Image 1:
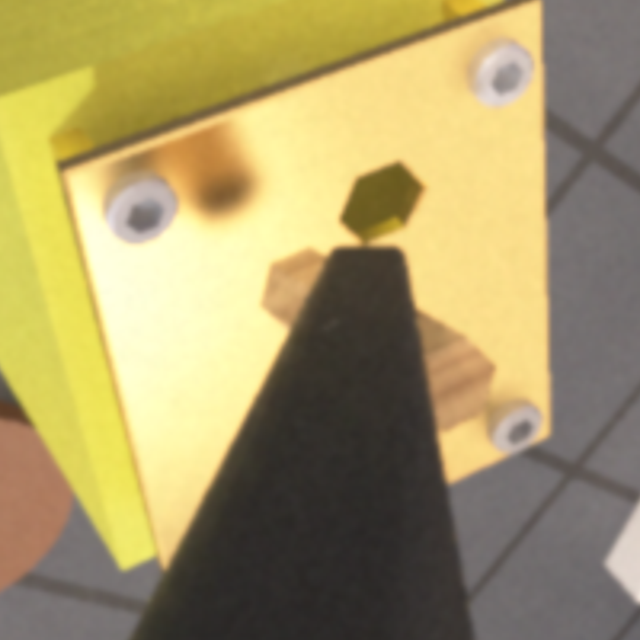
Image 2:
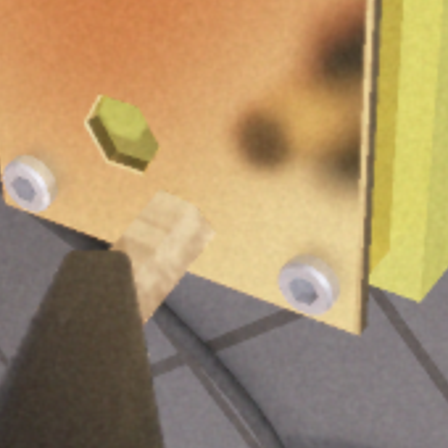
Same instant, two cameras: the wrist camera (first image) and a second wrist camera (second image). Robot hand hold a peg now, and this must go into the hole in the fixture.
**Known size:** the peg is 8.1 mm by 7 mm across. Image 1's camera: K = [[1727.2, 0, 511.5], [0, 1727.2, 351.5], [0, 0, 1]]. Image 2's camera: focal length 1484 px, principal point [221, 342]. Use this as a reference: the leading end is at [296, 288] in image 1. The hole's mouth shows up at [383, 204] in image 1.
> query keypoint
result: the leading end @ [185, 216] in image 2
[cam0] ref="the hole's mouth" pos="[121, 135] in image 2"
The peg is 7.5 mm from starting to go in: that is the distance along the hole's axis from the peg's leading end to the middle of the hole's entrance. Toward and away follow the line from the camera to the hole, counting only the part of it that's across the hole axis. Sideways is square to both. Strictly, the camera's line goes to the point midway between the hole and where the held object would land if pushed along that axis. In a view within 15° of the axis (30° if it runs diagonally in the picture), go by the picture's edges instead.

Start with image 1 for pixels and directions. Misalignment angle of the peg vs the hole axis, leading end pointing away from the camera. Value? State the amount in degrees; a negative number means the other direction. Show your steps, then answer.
Leading end at [296, 288]
20 mm back along its center line: [410, 359]
If it were straight, that would be at [406, 419]
The difference has a component of 34.6 px toward the camera
At about 7.95 px/mm, that's 34.6 / 7.95 = 4.4 mm
Its tail end leans asin(4.4 / 20) = 13° that way, so its leading end points away from the camera
Final answer: 13
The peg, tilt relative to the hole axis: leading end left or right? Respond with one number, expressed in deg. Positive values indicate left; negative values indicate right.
10
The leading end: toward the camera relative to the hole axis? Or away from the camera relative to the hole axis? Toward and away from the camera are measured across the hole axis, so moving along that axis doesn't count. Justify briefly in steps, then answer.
Image 1: leading end at [296, 288], hole at [383, 204]
Image 2: leading end at [185, 216], hole at [121, 135]
Let g be the gap along the axis, d the offset away from image 1's camera, and s the offset to the right in image 1
s ≈ -11.1 mm
In image 1 it looks 0.1 mm out along the axis: 0.7 g + 0.71 d + 0.03 s = 0.1
In image 2 it looks 0.3 mm out along the axis: 0.75 g - 0.23 d + 0.62 s = 0.3
Solving: g = 7.5 mm, d = -6.8 mm
Final answer: toward
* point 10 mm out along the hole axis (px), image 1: [435, 259]
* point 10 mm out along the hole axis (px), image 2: [65, 182]
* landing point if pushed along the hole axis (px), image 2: [225, 178]
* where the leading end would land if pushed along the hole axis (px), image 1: [259, 244]
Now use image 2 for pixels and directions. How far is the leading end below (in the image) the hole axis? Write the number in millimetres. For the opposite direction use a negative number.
10.5
